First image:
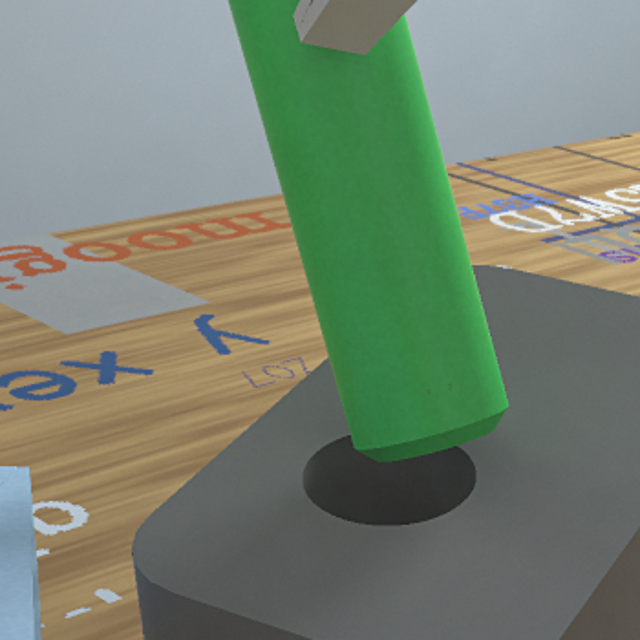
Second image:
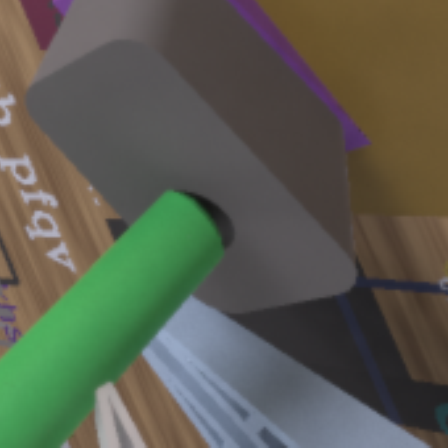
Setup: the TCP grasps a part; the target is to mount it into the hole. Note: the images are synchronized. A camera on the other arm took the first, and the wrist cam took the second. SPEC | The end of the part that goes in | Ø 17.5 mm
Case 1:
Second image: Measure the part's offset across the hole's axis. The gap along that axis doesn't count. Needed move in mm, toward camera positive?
-5.2 mm
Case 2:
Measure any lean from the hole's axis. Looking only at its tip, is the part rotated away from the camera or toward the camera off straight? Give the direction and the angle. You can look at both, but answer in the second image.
Toward the camera, 9°
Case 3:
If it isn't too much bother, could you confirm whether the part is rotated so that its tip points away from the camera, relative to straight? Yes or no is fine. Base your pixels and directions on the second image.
No
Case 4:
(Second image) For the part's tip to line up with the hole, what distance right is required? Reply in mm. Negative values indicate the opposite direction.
-0.5
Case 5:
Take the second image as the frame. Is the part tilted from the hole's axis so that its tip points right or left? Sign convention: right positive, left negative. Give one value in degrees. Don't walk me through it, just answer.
28
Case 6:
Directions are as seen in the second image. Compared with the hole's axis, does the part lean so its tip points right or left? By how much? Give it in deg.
right, 28°
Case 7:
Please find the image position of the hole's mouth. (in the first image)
(389,475)
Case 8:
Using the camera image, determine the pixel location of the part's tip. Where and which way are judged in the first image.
(436,444)
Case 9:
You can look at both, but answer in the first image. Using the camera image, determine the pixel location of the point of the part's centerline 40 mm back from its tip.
(336,80)
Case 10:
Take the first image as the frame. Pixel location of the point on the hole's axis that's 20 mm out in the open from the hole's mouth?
(385,314)
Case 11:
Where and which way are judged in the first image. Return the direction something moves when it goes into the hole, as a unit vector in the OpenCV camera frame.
[0.02, 0.81, 0.59]
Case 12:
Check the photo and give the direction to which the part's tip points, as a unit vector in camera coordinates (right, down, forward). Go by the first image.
[0.27, 0.95, 0.17]
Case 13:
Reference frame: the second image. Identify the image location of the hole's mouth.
(194,221)
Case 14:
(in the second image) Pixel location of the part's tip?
(196,219)
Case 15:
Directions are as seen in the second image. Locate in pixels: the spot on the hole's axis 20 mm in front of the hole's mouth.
(183,297)
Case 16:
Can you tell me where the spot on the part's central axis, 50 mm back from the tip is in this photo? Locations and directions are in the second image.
(49,380)
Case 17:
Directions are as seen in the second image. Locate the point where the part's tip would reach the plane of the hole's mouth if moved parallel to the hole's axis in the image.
(198,207)
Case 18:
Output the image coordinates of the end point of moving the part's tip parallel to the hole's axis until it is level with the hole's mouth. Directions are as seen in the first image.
(436,470)
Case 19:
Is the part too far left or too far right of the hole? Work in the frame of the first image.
right
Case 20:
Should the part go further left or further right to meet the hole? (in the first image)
left
